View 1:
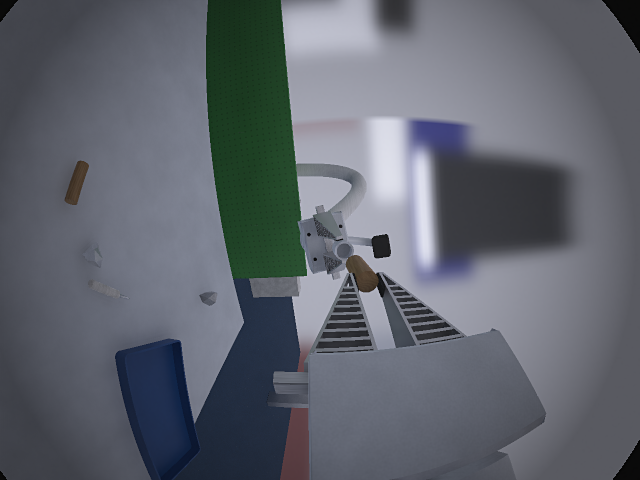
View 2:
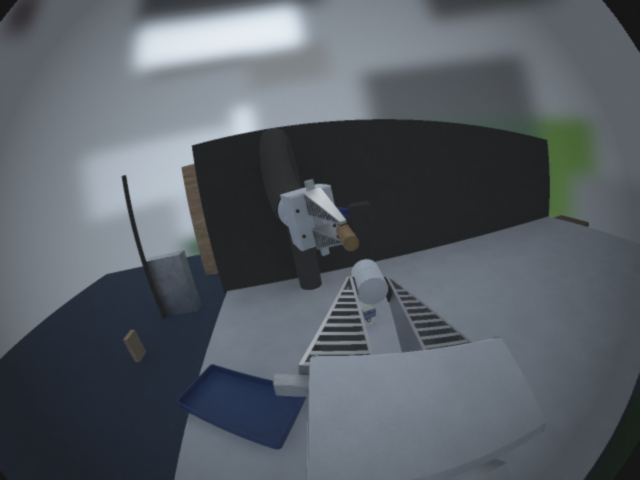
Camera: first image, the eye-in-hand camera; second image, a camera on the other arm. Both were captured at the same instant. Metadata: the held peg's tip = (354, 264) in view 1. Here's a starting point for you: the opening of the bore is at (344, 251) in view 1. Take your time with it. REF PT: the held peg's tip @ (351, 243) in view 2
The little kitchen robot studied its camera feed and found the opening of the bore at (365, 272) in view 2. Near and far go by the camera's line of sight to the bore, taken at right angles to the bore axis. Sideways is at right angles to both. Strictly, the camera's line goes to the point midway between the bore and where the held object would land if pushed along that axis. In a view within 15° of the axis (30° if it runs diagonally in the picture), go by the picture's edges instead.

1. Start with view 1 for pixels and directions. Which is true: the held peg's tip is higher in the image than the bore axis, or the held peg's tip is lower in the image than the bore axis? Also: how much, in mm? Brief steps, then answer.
Tip at (354, 264), bore at (344, 251)
Gap along the axis ≈ 52.7 mm
Pushed straight in, it lands at (344, 252)
Its miss has a component of 1.8 px toward the bottom of the picture
Scale that way ≈ 1.01 px/mm
Offset = 1.8 / 1.01 = 1.8 mm
=> Lower, 1.8 mm
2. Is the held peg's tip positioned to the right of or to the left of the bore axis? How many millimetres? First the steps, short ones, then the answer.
Tip at (354, 264), bore at (344, 251)
Gap along the axis ≈ 52.7 mm
Pushed straight in, it lands at (344, 252)
Its miss has a component of 0.2 px to the left
Scale that way ≈ 1.0 px/mm
Offset = 0.2 / 1.0 = 0.2 mm
=> Left, 0.2 mm
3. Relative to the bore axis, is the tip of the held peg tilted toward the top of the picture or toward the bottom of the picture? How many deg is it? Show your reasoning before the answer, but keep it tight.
Tip at (354, 264)
30 mm back along its center line: (363, 277)
If it were straight, that would be at (364, 273)
The difference has a component of 3.4 px toward the bottom of the picture
At about 1.5 px/mm, that's 3.4 / 1.5 = 2.3 mm
Its back end leans asin(2.3 / 30) = 4° that way, so its tip points toward the top of the picture
=> Up, 4°
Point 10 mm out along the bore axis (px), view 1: (346, 252)
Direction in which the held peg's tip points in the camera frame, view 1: [-0.02, -0.21, 0.98]
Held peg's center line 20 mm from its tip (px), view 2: (346, 236)
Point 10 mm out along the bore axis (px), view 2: (362, 265)
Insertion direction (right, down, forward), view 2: [-0.01, 0.39, -0.92]
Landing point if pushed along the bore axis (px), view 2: (362, 272)
